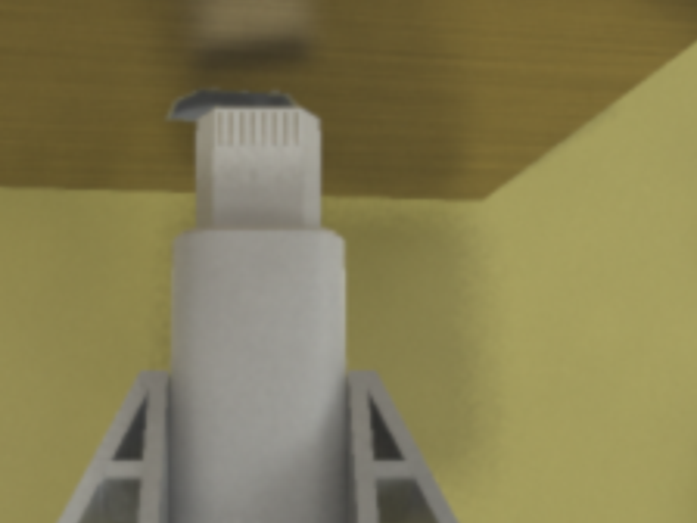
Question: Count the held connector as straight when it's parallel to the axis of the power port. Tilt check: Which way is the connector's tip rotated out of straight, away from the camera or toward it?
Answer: The tip is rotated 2.5° toward the camera.
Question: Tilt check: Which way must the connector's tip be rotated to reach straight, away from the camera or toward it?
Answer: The tip must be rotated 2.5° away from the camera.
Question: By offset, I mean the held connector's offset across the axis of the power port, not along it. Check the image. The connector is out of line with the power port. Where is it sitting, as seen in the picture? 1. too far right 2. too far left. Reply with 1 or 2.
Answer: 1
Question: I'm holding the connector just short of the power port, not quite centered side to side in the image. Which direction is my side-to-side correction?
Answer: Leftward.
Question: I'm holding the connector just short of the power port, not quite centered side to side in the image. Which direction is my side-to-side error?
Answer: Rightward.
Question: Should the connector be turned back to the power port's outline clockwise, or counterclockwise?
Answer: clockwise
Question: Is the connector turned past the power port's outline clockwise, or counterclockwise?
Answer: counterclockwise
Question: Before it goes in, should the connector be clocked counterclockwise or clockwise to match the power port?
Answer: clockwise
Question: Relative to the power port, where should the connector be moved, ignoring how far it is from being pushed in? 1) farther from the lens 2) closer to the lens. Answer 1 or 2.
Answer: 1
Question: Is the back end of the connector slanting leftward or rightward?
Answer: It slants leftward.
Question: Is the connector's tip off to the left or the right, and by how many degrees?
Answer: The right, 3.1°
